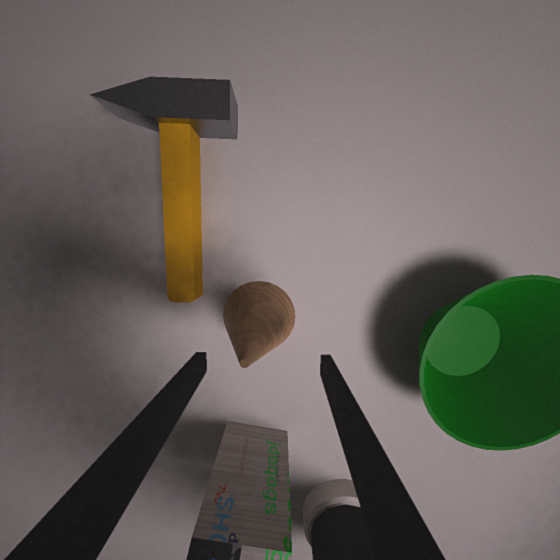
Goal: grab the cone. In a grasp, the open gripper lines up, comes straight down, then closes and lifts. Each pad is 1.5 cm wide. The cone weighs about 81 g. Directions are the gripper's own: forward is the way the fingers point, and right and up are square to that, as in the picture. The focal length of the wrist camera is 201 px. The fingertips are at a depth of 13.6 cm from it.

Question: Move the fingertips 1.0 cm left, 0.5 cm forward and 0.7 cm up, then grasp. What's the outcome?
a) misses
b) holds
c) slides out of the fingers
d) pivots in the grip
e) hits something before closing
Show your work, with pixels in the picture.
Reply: Open fingertips: (194, 347) and (304, 349)
Their height above the table: 6.7 cm
Way in: clear.
The fingers overlap it by 1.9 cm from their tips.
Width at the pads: 2.0 cm
Once gripped, the pads press on it about 20° from head-on.
Weight: about 81 g
Center of mass: (256, 325), 0.0 cm horizontally from the middle of where it's gripped
The pads can hold that.
Answer: b
